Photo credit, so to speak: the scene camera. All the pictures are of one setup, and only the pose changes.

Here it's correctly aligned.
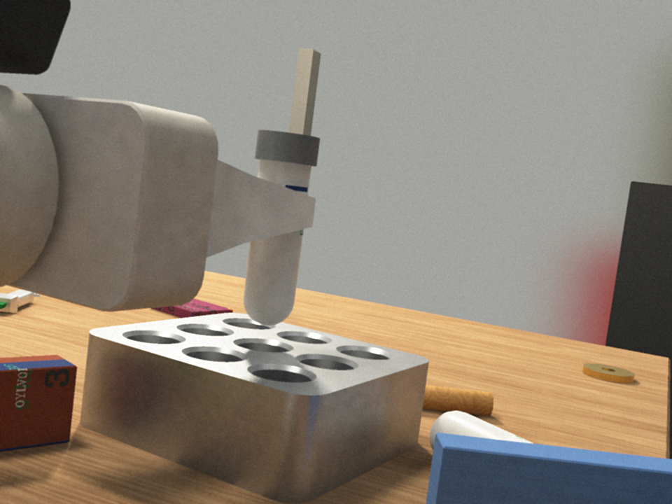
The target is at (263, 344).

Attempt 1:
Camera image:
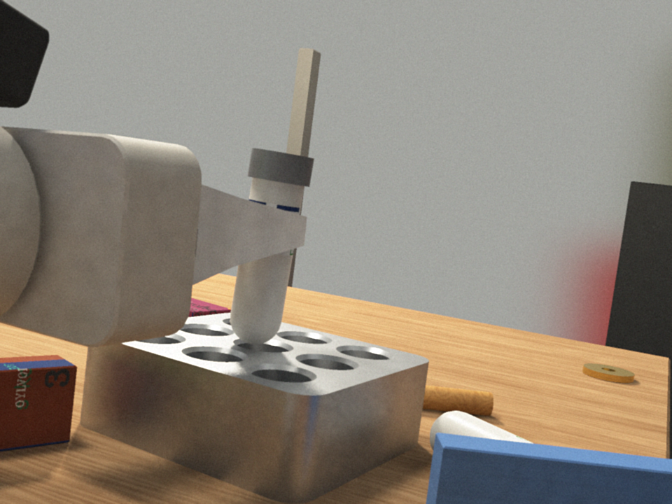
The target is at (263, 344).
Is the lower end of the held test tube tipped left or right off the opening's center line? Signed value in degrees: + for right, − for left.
-2
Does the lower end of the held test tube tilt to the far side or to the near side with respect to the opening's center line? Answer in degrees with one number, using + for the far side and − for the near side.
0
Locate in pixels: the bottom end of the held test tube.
(251, 343)
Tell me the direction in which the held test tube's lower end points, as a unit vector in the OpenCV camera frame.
[-0.17, 0.98, 0.08]
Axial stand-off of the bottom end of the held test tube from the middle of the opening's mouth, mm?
0.8 mm

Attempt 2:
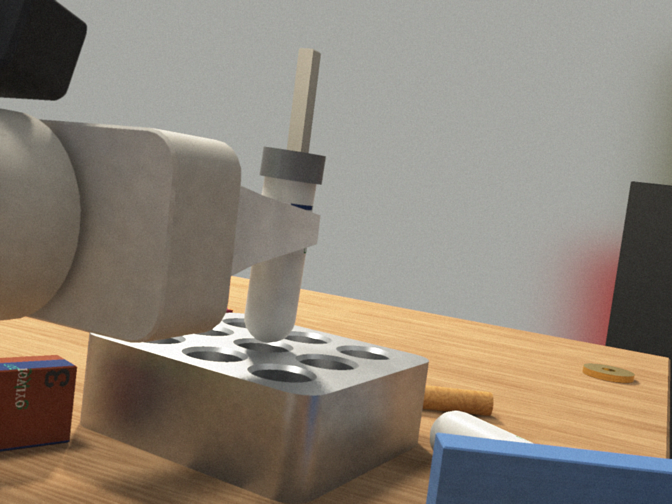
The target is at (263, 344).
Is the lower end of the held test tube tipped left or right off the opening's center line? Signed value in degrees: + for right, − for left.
-1
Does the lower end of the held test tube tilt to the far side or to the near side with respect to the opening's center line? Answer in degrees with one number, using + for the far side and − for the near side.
1
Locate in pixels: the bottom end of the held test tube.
(266, 341)
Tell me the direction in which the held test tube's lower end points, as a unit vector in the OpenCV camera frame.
[-0.15, 0.98, 0.09]
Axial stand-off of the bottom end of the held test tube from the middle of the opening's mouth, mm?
2.3 mm

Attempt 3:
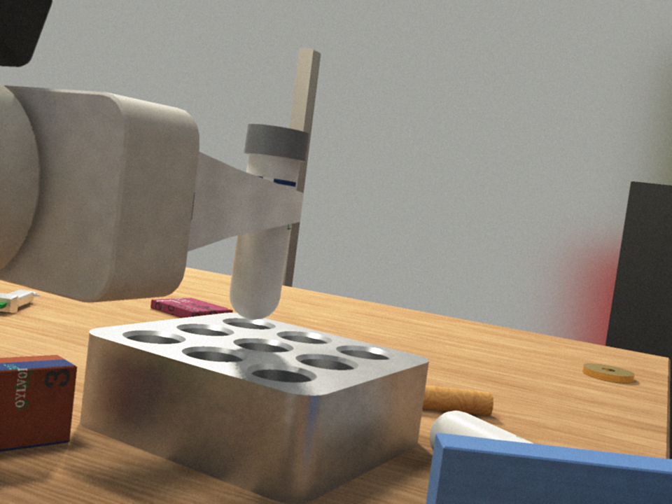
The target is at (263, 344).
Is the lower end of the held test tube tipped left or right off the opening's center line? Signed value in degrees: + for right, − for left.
-1
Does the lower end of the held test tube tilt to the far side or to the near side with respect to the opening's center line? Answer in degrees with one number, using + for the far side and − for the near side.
-2
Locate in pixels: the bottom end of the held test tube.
(251, 319)
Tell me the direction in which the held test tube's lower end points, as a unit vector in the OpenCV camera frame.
[-0.15, 0.99, 0.04]
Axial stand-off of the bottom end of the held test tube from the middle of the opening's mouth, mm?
11.9 mm

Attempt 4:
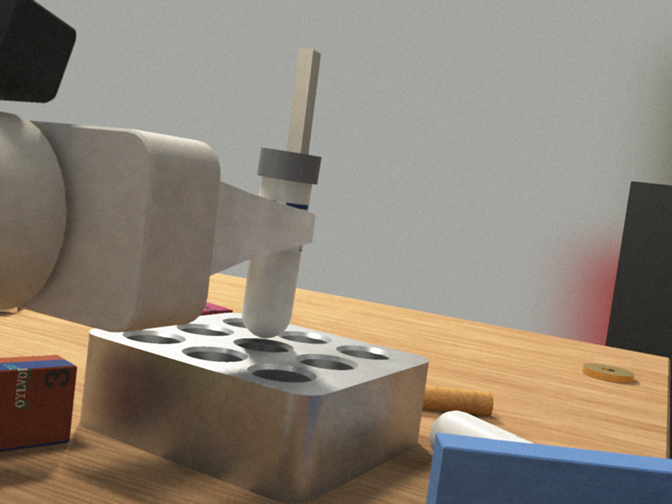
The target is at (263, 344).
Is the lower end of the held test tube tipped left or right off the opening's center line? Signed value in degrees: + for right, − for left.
-2
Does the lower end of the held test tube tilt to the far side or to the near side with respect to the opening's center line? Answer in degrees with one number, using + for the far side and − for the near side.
1
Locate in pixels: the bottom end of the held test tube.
(263, 337)
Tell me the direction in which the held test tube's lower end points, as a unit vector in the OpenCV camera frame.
[-0.16, 0.98, 0.10]
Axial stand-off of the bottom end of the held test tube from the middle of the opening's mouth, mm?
2.1 mm

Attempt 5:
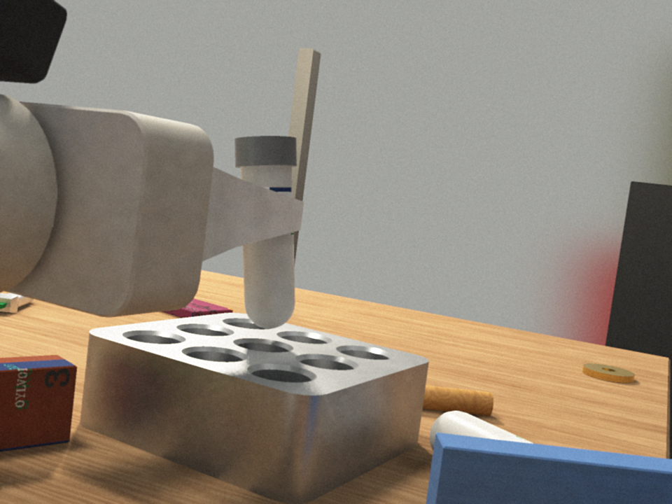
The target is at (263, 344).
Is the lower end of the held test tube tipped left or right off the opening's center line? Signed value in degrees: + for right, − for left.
8
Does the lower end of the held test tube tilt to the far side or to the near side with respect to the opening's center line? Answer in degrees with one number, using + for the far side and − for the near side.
-2
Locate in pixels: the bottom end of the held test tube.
(270, 327)
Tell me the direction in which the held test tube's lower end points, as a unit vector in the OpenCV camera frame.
[0.02, 1.00, 0.05]
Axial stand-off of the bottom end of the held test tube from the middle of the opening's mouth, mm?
8.0 mm

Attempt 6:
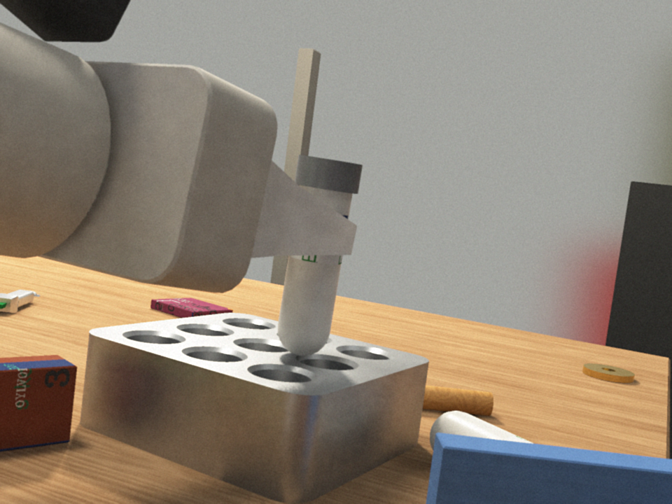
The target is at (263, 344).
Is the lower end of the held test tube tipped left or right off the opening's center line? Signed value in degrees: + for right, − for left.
-2
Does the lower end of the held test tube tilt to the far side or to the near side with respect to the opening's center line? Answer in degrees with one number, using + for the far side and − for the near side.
1
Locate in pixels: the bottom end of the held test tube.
(299, 354)
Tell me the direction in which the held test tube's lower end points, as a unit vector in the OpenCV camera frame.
[-0.16, 0.98, 0.09]
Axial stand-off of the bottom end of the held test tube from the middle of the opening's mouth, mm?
0.2 mm

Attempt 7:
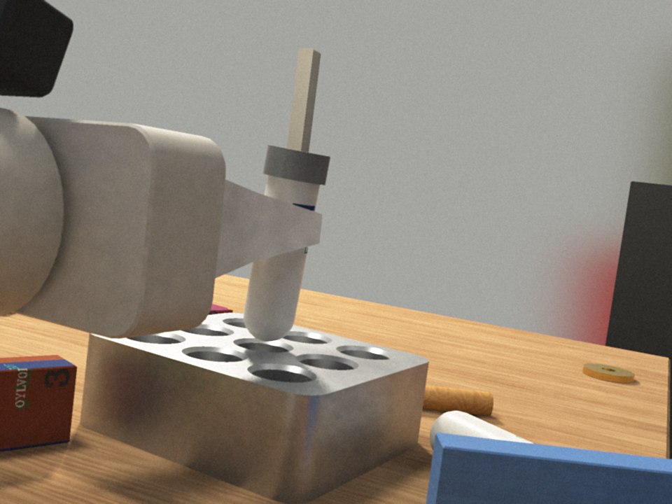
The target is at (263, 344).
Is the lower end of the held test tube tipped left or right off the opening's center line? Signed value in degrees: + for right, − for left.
-3
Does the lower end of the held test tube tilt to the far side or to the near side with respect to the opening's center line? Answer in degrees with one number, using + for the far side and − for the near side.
2
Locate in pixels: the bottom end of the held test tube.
(264, 340)
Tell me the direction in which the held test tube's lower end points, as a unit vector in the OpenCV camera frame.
[-0.19, 0.98, 0.11]
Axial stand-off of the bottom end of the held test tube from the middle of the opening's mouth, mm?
3.0 mm
